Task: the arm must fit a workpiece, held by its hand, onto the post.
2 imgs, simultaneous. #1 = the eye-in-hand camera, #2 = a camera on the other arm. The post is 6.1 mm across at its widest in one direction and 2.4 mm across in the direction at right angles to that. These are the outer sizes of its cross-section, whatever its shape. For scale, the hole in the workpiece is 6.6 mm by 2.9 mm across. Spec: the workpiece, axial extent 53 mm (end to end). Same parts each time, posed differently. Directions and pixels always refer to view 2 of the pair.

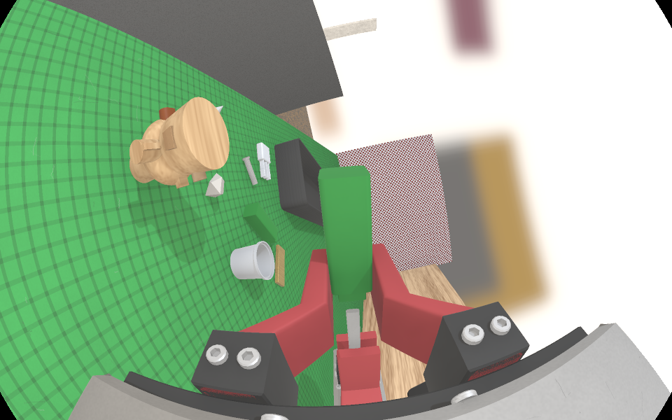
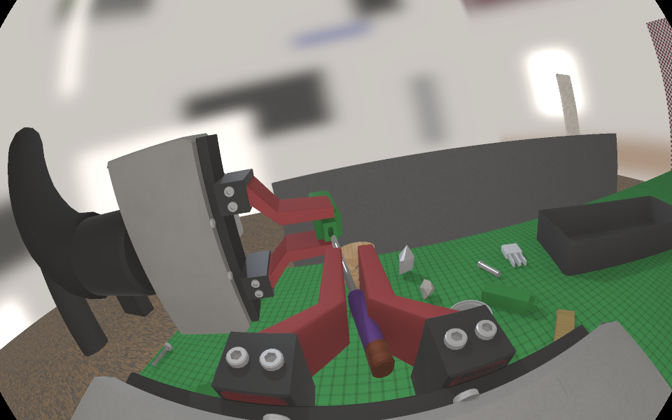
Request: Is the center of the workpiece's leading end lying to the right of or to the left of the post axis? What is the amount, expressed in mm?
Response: 0 mm
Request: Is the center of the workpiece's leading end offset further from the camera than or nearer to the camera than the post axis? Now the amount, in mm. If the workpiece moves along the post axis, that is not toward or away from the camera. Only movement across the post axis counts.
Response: 0 mm
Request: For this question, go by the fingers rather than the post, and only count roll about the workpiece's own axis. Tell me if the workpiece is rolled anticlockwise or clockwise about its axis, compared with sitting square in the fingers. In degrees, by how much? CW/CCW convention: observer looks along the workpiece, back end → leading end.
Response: 0°
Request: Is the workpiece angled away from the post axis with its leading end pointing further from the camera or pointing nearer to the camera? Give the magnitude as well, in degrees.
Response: 0°
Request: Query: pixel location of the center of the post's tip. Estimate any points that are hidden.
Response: [333, 240]
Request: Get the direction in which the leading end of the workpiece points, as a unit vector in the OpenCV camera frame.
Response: [0.18, 0.35, -0.92]

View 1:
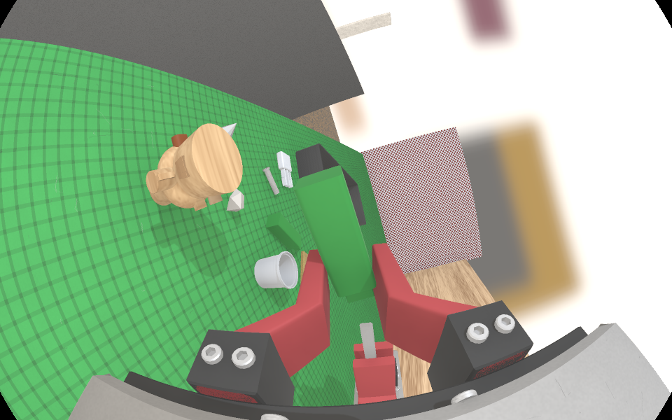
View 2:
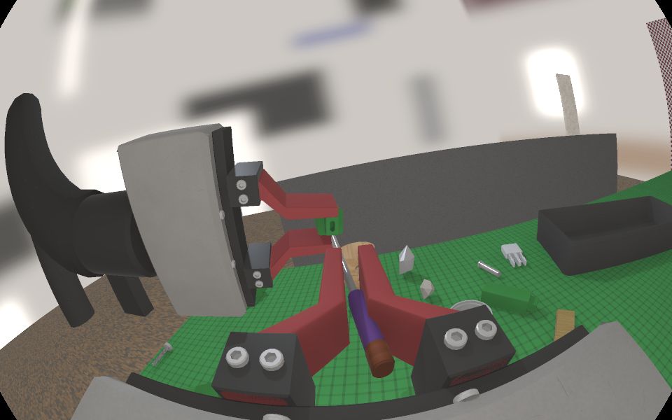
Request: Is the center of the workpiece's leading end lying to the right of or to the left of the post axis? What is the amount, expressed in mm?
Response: 2 mm right
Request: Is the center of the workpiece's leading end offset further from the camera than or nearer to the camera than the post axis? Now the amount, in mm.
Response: 1 mm further
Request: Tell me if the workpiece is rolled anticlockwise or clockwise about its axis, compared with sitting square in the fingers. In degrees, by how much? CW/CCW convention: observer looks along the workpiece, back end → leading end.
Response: 0°
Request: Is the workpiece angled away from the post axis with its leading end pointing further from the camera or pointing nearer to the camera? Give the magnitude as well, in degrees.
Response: 8° nearer
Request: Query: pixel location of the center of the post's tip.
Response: [333, 240]
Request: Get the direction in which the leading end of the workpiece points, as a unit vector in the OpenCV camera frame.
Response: [0.18, 0.22, -0.96]

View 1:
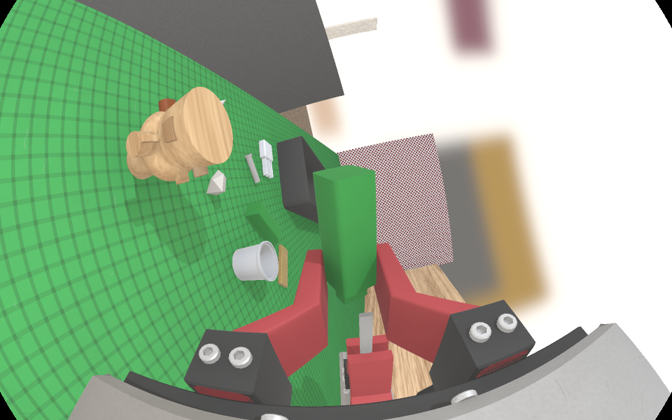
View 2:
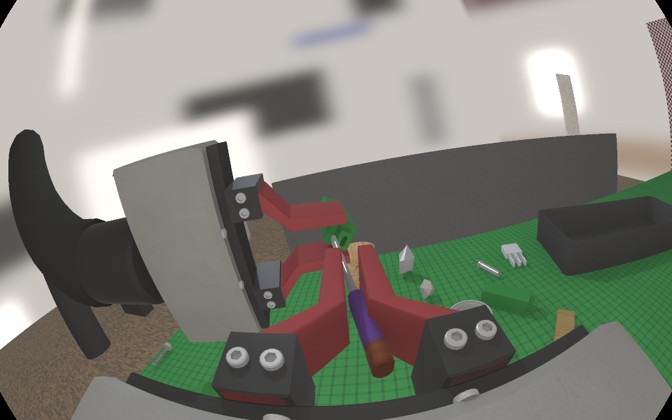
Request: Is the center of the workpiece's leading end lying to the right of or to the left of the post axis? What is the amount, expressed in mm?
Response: 5 mm right
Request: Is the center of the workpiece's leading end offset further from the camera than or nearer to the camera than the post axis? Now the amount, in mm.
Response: 7 mm further
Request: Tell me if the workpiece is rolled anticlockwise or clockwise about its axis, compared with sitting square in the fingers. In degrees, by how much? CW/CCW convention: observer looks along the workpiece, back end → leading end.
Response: 29° anticlockwise
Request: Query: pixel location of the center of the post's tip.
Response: [333, 240]
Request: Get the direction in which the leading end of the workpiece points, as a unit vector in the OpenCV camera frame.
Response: [0.19, 0.35, -0.92]
